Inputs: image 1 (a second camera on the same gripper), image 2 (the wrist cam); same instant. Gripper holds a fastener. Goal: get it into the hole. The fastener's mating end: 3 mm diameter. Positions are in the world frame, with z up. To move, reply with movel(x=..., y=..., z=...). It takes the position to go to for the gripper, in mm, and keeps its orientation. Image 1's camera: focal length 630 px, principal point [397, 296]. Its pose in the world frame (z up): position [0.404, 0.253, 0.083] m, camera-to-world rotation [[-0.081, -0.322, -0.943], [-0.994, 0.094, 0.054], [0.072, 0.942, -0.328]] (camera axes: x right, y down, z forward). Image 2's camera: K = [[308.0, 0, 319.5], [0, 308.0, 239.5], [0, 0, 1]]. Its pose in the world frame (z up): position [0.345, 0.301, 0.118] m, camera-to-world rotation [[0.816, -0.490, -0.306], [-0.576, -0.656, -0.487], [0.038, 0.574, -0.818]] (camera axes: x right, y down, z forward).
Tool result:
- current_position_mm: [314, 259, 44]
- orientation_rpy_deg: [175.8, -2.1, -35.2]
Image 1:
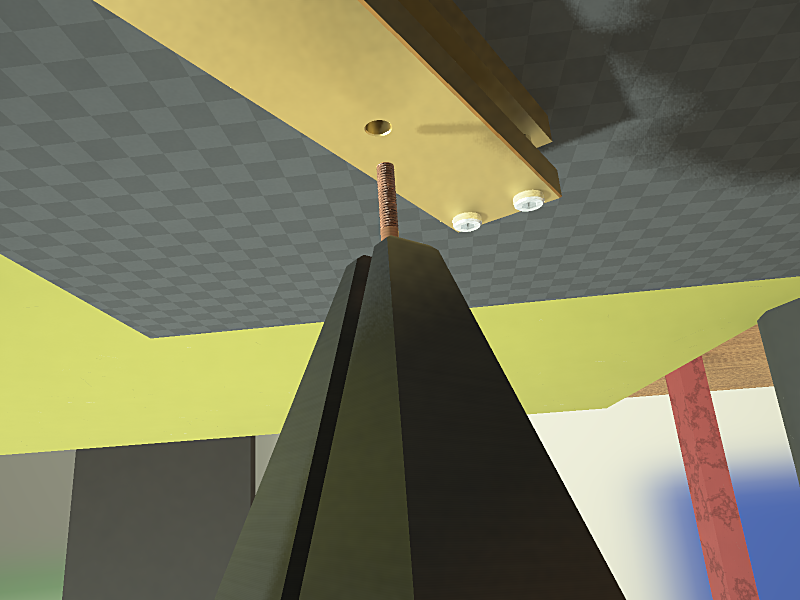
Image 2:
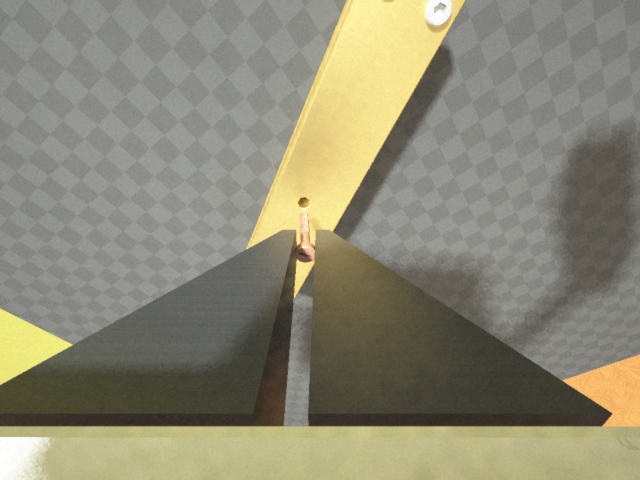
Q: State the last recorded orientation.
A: [175.8, -2.1, -35.2]
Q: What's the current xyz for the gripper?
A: [314, 259, 44]
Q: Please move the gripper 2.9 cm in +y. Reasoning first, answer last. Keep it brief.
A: Now at [314, 259, 44]
Move by [0, 29, 0]
x: 314 + 0 = 314
y: 259 + 29 = 288
z: 44 + 0 = 44
So: movel(x=314, y=288, z=44)
